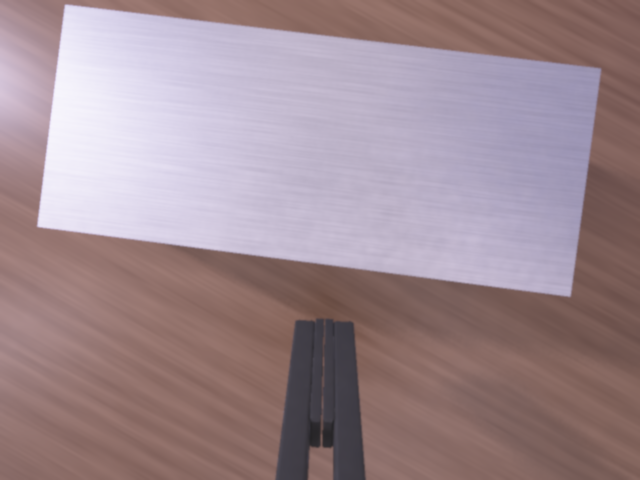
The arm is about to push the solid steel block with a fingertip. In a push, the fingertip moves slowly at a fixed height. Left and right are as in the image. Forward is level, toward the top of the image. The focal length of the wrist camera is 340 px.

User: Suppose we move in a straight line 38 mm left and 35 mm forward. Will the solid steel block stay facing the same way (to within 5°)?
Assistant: No

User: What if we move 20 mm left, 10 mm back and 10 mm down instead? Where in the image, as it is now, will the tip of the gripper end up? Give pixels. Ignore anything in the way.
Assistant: (262, 355)

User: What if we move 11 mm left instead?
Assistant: (284, 331)

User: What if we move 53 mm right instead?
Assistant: (511, 332)

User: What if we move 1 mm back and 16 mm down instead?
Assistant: (324, 322)
